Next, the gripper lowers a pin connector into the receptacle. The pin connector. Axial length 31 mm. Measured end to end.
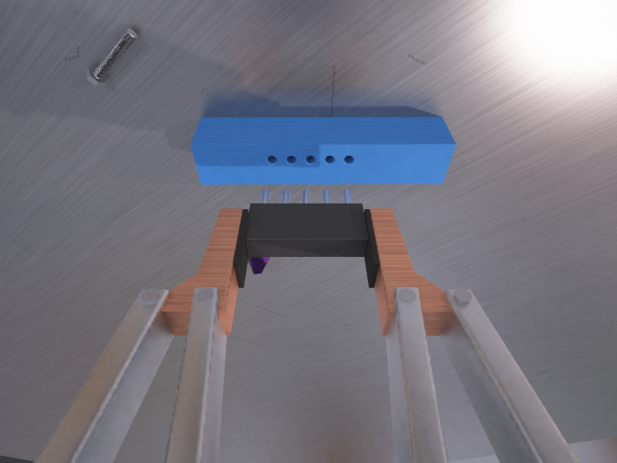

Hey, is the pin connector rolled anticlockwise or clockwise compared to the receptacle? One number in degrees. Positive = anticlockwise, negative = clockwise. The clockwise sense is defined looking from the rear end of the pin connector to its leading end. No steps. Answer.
0
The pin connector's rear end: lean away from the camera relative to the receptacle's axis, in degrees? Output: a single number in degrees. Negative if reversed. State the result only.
-2
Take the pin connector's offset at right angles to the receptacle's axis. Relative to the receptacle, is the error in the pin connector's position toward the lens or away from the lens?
Away from the lens
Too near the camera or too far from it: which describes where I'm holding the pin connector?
Too far from it.
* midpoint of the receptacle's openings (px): (310, 160)
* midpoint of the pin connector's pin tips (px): (306, 192)
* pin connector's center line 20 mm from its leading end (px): (306, 227)
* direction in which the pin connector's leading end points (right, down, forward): [0.00, -0.71, 0.71]
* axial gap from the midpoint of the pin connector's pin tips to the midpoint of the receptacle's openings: 15.0 mm
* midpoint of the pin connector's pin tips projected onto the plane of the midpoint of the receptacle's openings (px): (306, 169)
